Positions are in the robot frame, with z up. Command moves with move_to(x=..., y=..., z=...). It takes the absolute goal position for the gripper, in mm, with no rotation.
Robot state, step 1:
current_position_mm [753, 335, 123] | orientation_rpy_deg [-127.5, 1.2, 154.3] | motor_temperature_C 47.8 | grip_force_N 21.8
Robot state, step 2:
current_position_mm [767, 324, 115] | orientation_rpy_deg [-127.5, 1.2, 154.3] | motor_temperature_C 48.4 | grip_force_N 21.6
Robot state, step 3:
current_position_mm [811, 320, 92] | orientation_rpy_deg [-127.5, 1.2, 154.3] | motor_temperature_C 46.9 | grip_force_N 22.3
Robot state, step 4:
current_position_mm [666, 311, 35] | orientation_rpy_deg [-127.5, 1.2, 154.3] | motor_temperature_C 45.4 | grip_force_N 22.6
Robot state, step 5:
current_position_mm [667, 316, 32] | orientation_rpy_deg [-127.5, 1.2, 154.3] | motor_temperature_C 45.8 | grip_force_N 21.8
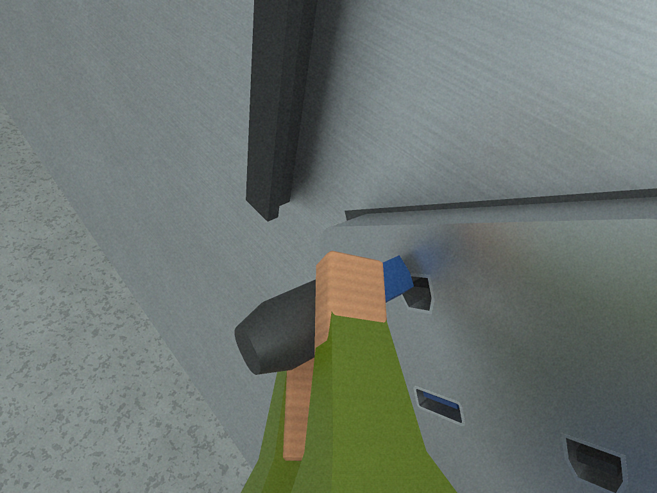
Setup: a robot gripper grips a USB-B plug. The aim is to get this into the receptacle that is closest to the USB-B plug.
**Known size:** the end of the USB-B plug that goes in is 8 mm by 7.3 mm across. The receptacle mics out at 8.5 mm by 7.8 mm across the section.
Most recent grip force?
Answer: 21.8 N

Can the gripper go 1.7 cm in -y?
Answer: move_to(x=667, y=299, z=32)
